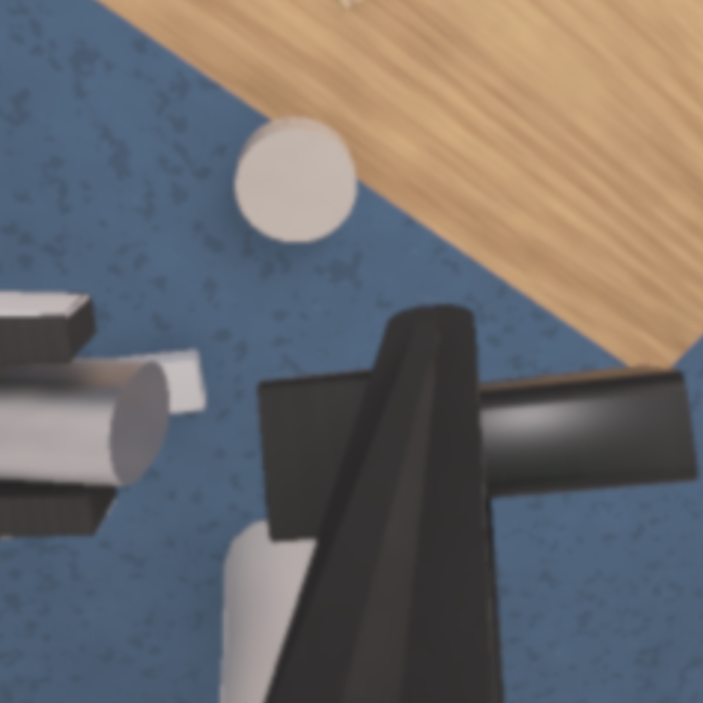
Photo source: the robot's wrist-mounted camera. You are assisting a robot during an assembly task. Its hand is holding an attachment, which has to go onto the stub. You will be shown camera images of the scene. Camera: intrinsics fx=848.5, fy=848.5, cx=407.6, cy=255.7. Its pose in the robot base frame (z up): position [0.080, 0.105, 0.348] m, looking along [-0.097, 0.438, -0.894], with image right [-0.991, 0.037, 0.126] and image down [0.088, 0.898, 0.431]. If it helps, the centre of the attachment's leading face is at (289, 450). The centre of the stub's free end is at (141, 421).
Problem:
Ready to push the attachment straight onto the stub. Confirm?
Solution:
No. Tilt the attachment's tail end 8° toward the bottom of the picture, pivoting on its leading end. Roll it 23° counterclockwise, as seen from its tail end. Move the attachment 3.4 mm toward the top of the picture and 7.2 mm to the far side. Then push it straight on.
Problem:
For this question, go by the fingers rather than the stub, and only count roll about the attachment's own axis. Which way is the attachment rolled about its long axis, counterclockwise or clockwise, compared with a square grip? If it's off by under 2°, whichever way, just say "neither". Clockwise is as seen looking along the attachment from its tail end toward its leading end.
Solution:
clockwise
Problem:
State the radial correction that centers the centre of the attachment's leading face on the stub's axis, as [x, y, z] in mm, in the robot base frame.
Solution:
[-1.8, 1.9, -7.5]
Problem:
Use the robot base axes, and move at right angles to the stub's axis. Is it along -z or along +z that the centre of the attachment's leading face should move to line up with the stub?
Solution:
-z
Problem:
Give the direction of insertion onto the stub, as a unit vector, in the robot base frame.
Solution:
[0.97, 0.00, -0.24]
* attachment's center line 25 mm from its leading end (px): (461, 434)
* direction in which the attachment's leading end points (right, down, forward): [-0.99, 0.12, 0.12]
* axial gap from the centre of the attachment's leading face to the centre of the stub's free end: 25.7 mm
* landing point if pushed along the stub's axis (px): (118, 443)
